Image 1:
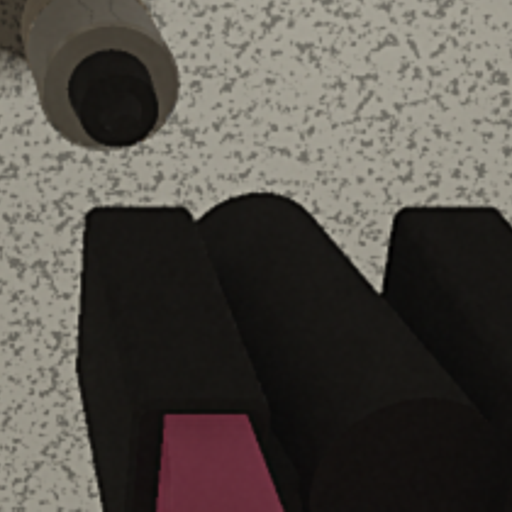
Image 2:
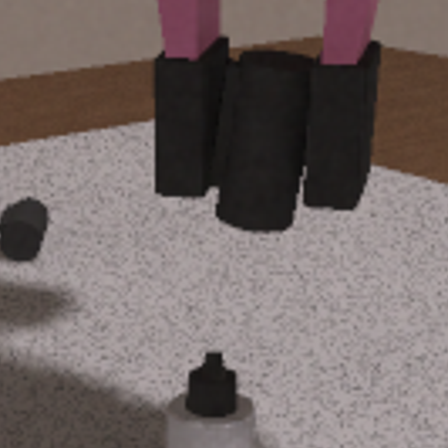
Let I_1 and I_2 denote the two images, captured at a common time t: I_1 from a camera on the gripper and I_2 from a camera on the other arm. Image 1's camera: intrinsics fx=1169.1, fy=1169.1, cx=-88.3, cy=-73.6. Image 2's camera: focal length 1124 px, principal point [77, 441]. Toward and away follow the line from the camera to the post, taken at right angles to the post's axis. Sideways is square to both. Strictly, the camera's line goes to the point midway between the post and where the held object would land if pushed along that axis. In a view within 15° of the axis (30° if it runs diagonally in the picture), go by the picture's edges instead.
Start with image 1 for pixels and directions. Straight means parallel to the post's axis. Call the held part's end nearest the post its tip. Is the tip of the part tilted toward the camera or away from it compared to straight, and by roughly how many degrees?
Toward the camera, 5°
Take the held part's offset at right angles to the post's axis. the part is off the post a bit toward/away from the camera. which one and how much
away, 3.6 mm
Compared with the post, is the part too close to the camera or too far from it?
Too far
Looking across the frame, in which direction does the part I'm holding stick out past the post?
To the right.
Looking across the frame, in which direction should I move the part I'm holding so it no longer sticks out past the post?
To the left.
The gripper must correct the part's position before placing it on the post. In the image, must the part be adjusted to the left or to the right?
To the left
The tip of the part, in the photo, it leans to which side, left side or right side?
left
